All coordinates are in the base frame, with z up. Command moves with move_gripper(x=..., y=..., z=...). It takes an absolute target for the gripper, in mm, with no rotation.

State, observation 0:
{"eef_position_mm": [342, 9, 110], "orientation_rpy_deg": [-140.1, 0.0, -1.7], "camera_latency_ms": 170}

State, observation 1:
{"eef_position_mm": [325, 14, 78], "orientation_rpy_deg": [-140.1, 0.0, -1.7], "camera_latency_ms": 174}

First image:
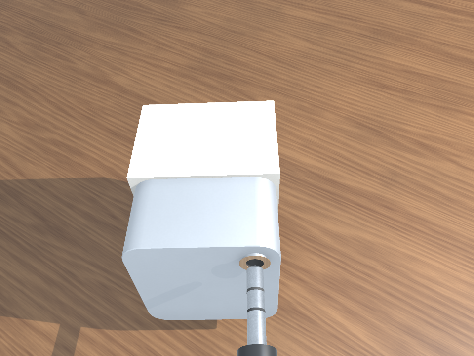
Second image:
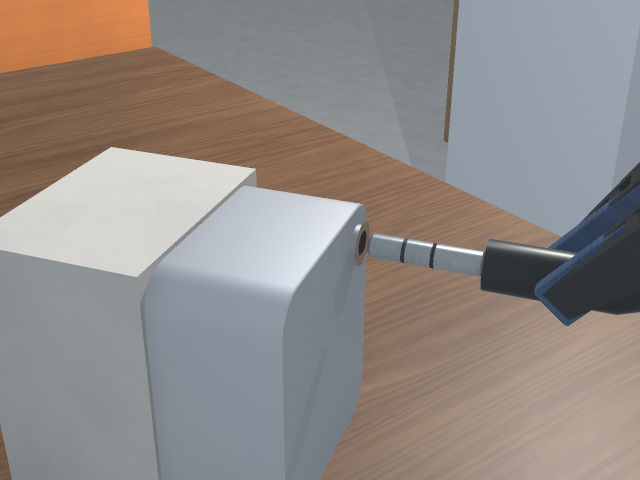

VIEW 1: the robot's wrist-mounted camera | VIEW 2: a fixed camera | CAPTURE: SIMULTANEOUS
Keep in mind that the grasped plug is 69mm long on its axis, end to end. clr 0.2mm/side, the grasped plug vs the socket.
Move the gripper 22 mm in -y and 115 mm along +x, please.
move_gripper(x=440, y=-8, z=78)
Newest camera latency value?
174 ms
